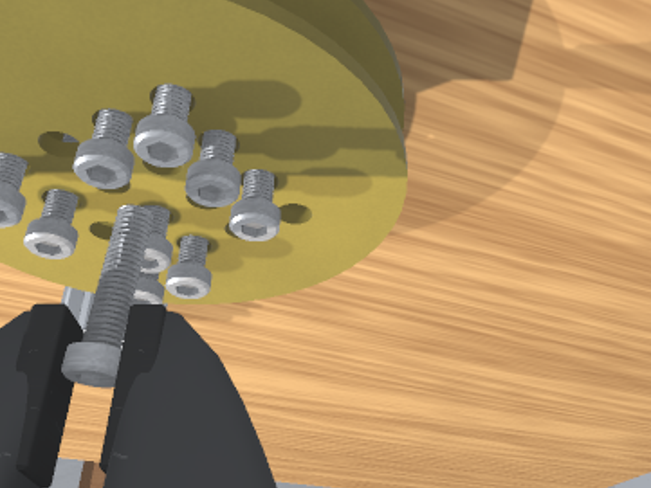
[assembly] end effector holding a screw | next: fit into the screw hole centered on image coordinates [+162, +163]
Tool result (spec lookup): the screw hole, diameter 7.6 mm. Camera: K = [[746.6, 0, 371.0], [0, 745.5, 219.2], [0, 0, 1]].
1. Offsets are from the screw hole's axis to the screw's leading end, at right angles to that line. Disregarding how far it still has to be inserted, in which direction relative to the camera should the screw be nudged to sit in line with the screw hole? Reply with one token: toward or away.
away
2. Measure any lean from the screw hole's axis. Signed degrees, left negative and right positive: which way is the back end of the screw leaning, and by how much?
-3°
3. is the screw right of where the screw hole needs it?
no
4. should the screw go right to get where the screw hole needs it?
yes
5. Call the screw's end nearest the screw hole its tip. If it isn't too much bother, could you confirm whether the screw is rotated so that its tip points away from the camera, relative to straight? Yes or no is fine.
No
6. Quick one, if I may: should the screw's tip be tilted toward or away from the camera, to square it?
Away
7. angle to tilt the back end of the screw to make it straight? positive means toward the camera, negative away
+5°
